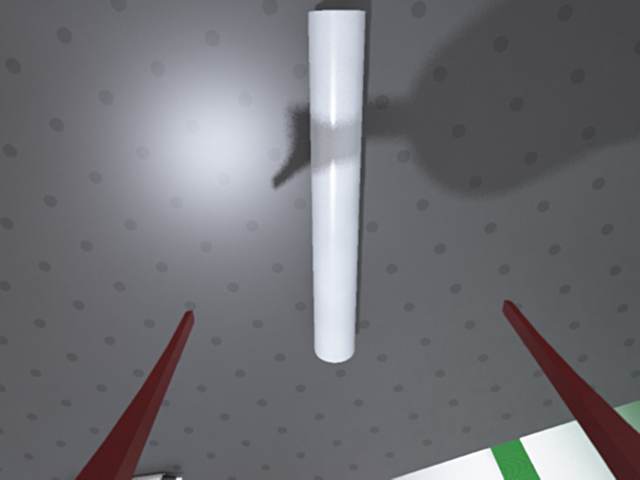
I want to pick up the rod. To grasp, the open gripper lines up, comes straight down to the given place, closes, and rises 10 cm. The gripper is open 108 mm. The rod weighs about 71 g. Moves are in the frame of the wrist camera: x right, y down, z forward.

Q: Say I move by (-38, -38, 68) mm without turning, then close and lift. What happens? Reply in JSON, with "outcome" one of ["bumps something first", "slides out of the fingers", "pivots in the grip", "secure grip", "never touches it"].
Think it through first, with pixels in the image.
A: Open fingertips: (160, 216) and (371, 209)
Their height above the table: 12 mm
Way in: clear.
The fingers overlap it by 12 mm from their tips.
Width at the pads: 23 mm
Once gripped, the pads press on it head-on.
Weight: about 71 g
Center of mass: (335, 210), 1 mm horizontally from the middle of where it's gripped
The pads can hold that.
Answer: {"outcome": "secure grip"}
